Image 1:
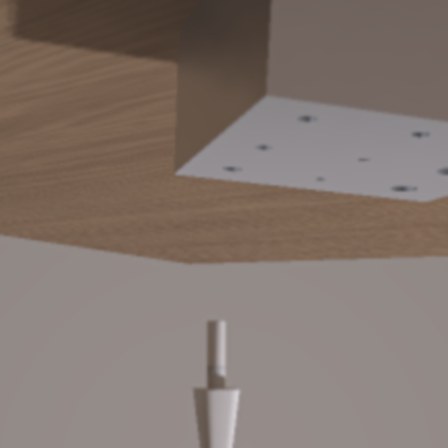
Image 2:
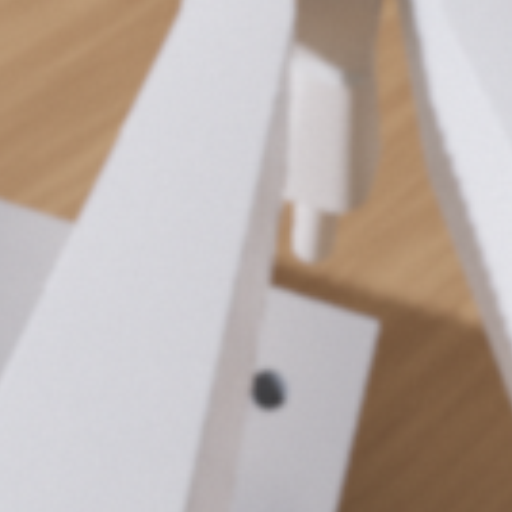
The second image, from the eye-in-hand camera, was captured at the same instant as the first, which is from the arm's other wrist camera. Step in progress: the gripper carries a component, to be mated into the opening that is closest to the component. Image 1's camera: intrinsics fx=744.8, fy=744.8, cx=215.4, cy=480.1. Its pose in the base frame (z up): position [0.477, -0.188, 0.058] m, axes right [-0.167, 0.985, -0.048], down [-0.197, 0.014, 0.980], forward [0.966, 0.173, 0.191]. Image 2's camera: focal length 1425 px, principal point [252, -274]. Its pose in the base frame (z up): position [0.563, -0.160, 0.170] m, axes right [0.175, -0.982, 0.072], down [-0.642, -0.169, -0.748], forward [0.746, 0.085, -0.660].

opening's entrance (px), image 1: [231, 169]
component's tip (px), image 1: [215, 321]
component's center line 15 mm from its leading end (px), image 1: [215, 395]
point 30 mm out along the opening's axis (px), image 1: [223, 327]
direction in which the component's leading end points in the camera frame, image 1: [0.00, -0.98, -0.19]
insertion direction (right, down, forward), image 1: [0.05, -0.98, -0.19]
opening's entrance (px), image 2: [268, 389]
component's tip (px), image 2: [314, 244]
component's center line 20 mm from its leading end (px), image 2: [327, 112]
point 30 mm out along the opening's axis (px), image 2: [296, 234]
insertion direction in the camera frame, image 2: [-0.07, 0.75, 0.66]
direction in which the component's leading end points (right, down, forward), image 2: [-0.02, 0.75, 0.66]
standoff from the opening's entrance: 28.9 mm
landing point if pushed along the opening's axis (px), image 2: [285, 392]
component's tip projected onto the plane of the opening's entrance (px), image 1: [222, 168]
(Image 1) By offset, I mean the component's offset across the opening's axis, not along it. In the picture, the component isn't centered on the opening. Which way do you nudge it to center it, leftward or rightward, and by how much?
Rightward, 1.6 mm
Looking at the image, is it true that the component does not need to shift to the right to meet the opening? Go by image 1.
No
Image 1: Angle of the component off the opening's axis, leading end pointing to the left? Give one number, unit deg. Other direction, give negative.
2.7
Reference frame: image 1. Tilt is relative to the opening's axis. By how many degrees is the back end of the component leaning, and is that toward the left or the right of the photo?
2.7°, toward the right.
